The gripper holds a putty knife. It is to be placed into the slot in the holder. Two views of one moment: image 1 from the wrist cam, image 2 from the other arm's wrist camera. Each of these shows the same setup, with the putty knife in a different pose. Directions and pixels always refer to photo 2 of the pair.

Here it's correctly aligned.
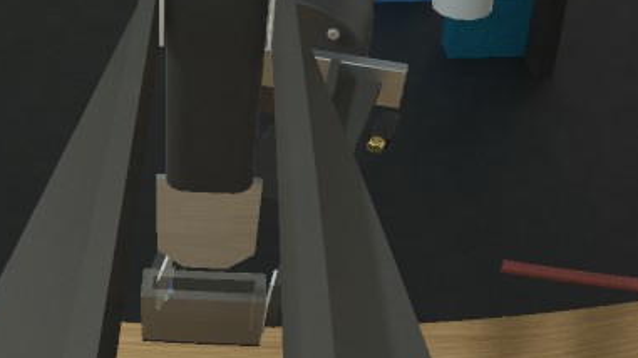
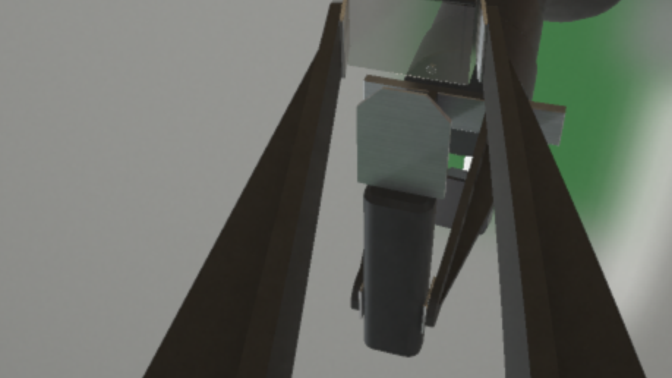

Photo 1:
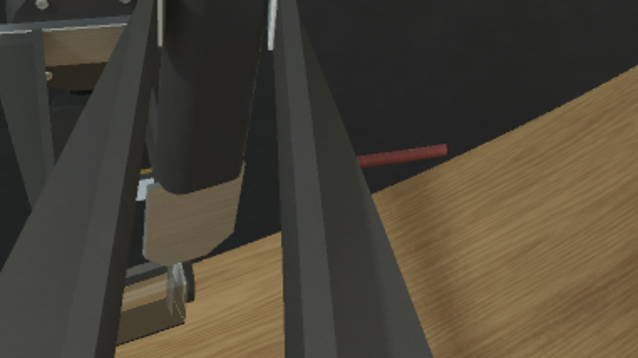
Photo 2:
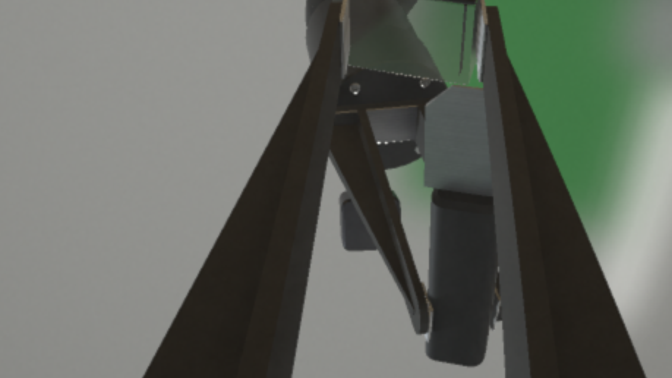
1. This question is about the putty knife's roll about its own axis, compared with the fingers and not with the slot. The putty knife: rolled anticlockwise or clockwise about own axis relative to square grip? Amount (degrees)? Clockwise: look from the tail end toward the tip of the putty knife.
27° anticlockwise
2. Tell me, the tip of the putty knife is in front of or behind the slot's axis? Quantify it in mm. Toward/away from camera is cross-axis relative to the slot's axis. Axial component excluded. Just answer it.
2.6 mm in front
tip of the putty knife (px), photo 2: (475, 88)
